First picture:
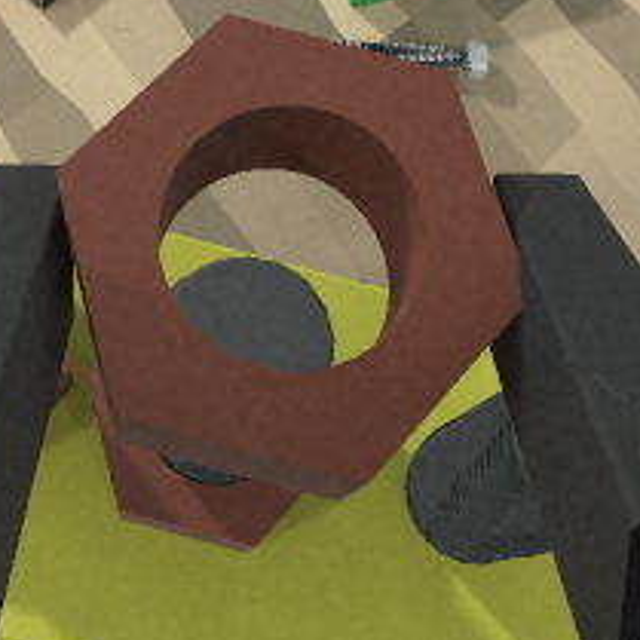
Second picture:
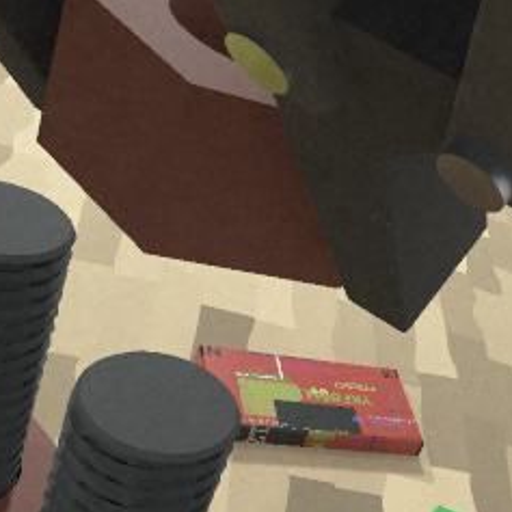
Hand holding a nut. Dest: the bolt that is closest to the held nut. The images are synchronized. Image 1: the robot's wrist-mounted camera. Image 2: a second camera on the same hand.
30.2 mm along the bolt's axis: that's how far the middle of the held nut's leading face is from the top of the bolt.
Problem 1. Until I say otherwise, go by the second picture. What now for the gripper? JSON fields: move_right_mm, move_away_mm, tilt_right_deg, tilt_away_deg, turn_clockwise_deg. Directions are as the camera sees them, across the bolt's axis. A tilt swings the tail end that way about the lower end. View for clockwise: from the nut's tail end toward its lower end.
{"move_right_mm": 0.1, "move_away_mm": 0.0, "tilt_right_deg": 0, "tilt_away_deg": 0, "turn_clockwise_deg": 0}
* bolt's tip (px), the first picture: [245, 344]
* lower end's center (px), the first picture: [272, 282]
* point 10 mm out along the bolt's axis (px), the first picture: [252, 326]
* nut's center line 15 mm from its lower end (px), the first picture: [290, 239]
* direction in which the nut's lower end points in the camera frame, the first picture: [-0.08, 0.41, 0.91]
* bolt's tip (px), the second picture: [161, 399]
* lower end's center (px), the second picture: [229, 186]
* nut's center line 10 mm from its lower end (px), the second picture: [256, 102]
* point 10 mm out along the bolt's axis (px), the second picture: [181, 335]
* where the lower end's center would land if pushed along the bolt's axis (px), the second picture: [160, 399]
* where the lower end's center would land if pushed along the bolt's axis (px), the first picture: [244, 345]
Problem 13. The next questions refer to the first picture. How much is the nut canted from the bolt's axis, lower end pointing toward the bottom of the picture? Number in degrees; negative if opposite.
0
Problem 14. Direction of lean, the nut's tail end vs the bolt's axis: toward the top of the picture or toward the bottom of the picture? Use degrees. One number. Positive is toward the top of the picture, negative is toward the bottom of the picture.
0
